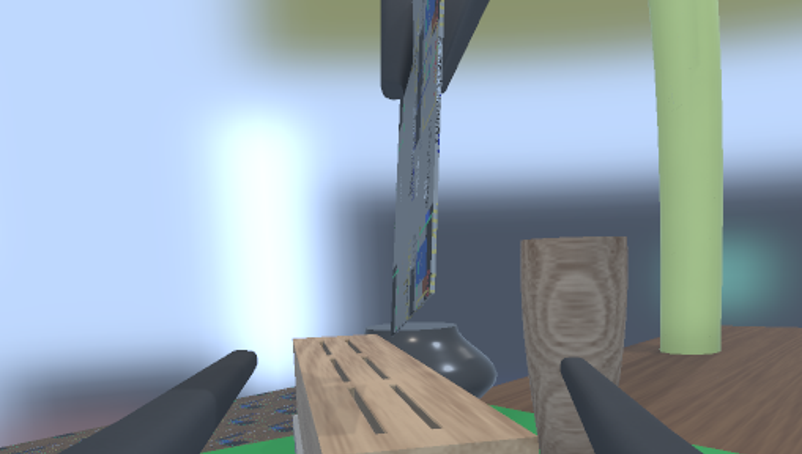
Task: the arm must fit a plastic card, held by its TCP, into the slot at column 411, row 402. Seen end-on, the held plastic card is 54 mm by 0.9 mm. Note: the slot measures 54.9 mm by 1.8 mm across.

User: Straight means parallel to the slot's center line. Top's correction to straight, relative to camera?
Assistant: 15° toward the camera.

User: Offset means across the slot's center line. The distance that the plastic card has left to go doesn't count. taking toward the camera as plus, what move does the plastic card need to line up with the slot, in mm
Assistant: +5.6 mm

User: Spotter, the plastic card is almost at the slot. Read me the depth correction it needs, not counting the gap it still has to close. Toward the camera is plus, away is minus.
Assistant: +5.6 mm

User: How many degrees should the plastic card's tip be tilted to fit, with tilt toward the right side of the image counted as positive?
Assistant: 4°

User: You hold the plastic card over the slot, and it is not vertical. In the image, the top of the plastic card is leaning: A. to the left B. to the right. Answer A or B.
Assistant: B

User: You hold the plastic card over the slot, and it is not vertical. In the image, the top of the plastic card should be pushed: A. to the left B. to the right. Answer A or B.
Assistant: A
